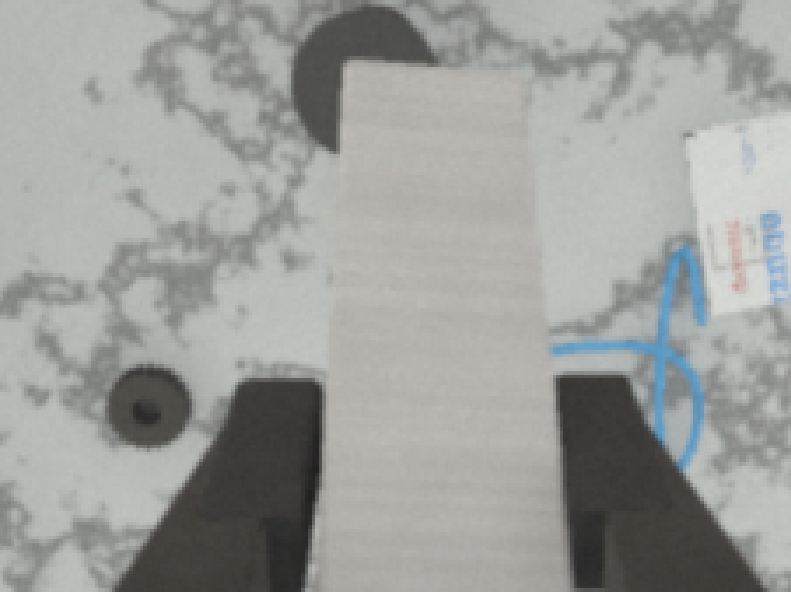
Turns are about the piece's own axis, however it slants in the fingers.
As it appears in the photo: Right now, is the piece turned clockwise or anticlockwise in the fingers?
Clockwise

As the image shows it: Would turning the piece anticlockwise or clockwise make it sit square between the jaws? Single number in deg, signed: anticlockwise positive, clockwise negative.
6

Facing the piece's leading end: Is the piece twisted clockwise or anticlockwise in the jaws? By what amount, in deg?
Anticlockwise, 6°

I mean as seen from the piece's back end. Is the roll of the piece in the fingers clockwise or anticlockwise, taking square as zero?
Clockwise
